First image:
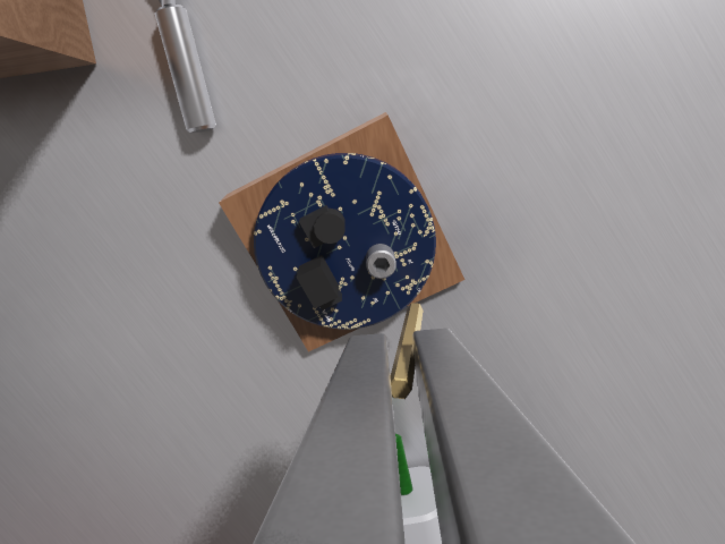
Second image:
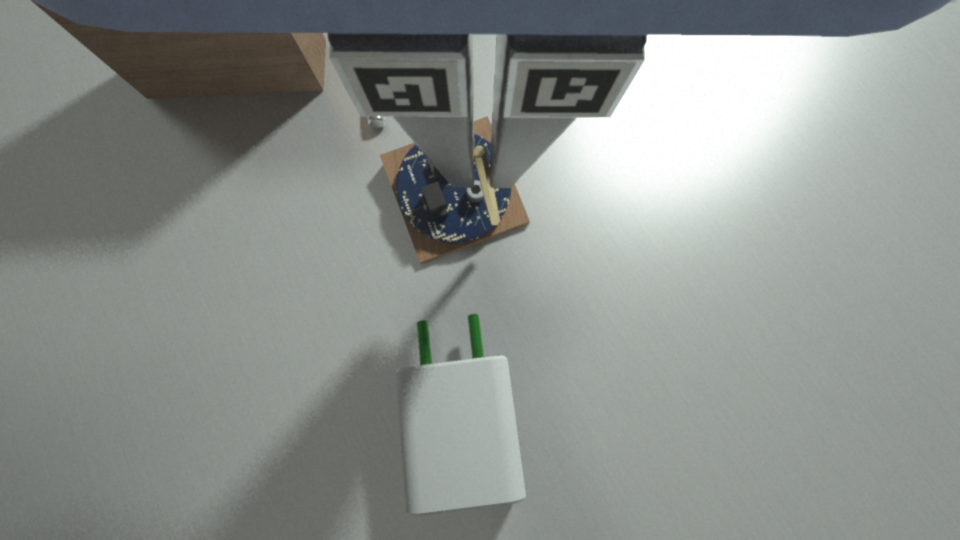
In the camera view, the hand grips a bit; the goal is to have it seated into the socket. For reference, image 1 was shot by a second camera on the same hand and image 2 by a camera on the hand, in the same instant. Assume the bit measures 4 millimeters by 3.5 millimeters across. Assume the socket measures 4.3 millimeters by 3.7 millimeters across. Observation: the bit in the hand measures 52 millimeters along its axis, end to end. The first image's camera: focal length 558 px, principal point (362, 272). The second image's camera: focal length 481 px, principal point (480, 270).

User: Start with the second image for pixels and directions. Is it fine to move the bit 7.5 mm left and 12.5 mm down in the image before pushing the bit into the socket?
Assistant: Not yet. That move goes the wrong way. Tilt the bit's rear end 8° right and 10° down in the image, pivoting on its tip. Move the bit 7.5 mm left and 12.5 mm up in the image. Then push it straight in.
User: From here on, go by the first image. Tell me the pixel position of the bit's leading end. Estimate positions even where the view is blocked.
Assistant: (415, 309)
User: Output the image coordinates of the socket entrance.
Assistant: (381, 265)
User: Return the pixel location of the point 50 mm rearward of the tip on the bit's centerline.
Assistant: (400, 385)
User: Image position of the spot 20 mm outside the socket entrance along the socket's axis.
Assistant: (386, 296)
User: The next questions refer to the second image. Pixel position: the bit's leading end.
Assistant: (495, 220)
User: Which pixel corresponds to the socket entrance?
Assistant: (475, 189)
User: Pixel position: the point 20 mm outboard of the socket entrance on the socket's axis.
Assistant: (476, 173)
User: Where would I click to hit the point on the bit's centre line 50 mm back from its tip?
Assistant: (479, 154)
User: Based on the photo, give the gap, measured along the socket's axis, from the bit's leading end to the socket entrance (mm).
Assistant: 0.5 mm
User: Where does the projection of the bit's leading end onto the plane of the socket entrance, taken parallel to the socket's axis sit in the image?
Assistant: (495, 221)
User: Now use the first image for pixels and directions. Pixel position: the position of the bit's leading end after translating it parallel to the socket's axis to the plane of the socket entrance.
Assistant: (414, 308)
